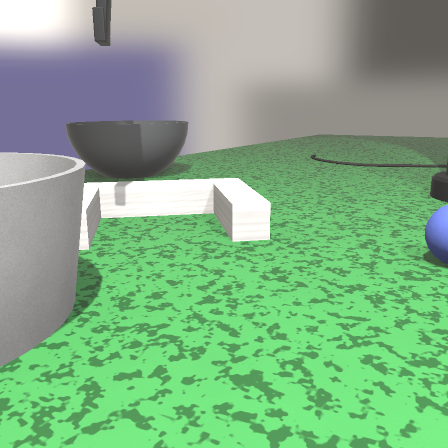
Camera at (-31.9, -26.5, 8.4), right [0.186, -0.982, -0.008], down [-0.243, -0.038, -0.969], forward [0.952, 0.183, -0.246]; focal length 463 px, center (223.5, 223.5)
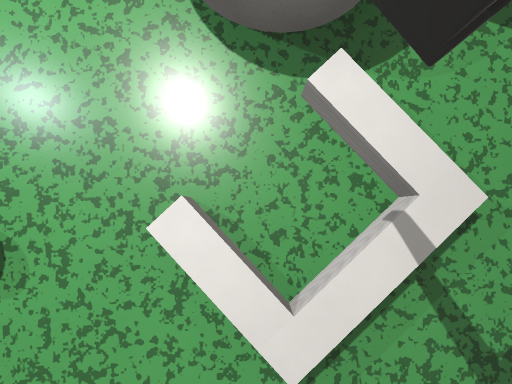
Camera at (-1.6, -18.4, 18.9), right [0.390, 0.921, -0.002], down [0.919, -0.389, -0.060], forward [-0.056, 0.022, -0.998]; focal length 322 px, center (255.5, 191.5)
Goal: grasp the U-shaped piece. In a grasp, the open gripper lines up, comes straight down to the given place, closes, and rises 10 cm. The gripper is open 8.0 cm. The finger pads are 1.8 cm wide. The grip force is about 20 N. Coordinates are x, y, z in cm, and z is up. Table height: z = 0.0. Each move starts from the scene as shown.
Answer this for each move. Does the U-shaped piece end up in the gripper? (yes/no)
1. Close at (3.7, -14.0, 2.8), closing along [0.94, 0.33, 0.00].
no
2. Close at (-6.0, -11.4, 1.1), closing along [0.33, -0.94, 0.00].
yes
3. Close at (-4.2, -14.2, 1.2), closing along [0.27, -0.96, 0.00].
no
